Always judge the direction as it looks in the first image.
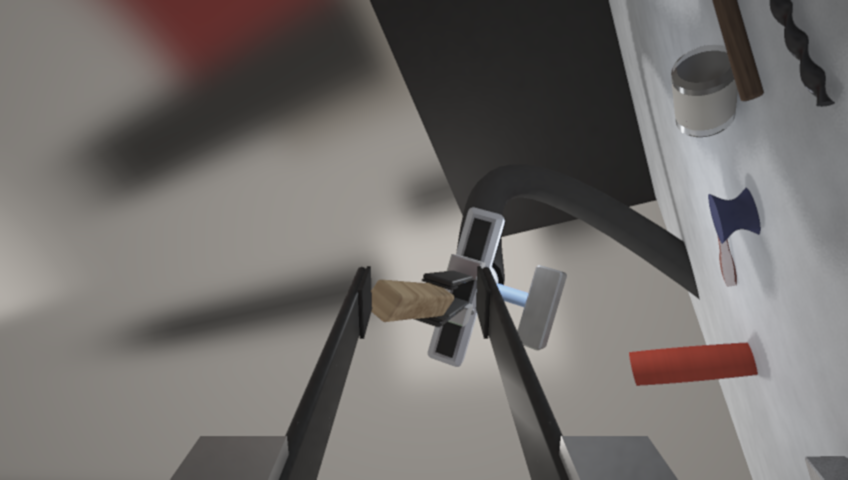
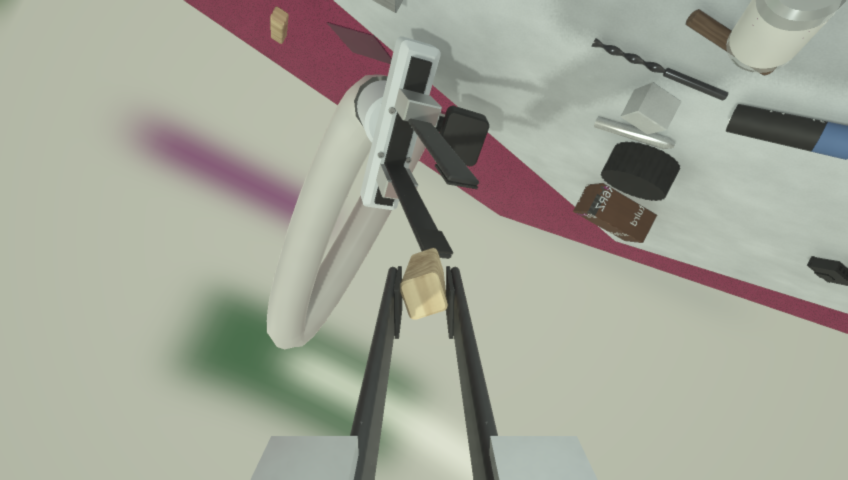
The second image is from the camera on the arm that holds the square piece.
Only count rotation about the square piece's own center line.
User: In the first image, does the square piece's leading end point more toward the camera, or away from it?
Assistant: toward
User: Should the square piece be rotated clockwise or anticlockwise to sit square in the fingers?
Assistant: anticlockwise
